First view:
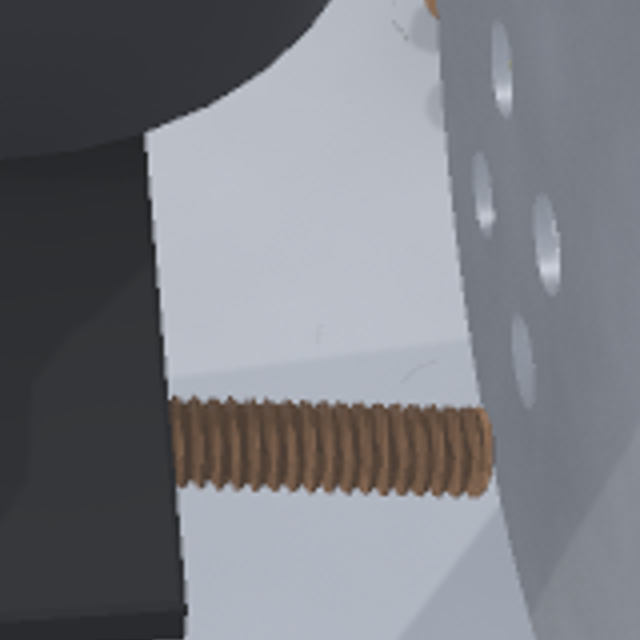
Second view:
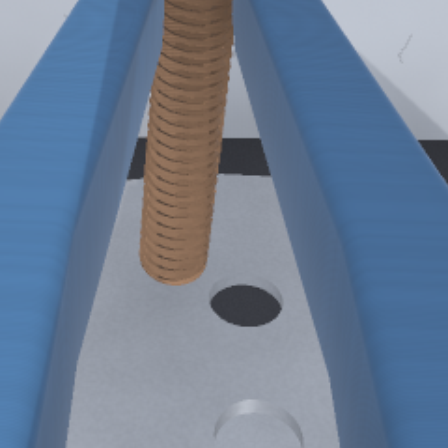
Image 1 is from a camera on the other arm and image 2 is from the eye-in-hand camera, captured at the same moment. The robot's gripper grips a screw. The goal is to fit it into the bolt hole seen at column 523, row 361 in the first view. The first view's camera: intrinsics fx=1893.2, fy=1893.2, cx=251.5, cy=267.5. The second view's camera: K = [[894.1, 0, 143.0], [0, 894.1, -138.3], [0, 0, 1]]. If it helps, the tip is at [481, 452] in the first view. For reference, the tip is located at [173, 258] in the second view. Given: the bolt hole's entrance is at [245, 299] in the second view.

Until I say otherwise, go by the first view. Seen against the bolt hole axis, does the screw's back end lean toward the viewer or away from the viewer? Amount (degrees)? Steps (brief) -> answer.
If it were straight, the screw would be seen about 81° from end-on
It's seen about 74° from end-on
Its back end leans 81 - 74 = 7° toward the viewer, so its tip points away from the viewer
=> toward, 7°
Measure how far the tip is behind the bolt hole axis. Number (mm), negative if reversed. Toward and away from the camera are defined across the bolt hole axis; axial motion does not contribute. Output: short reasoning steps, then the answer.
The first view: tip at [481, 452], bolt hole at [523, 361]
The second view: tip at [173, 258], bolt hole at [245, 299]
Let g be the gap along the axis, d the offset away from the first view's camera, and s the offset downward in the first view
s ≈ 11.0 mm
In the first view it looks 6.6 mm out along the axis: 0.98 g + 0.19 d = 6.6
In the second view it looks 5.4 mm out along the axis: 0.76 g + 0.6 d + 0.27 s = 5.4
Solving: g = 7.9 mm, d = -5.9 mm
=> -5.9
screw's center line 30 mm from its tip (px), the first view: [247, 444]
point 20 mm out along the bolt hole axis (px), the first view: [371, 378]
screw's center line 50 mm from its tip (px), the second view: [195, 14]
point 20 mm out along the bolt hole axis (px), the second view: [247, 198]
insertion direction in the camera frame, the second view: [0.01, 0.97, 0.26]
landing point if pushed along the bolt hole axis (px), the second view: [173, 297]
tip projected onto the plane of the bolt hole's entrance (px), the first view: [542, 445]
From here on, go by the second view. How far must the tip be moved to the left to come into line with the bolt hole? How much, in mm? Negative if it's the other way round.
-12.5
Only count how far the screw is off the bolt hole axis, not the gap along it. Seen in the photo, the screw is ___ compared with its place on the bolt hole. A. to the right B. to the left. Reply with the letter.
B
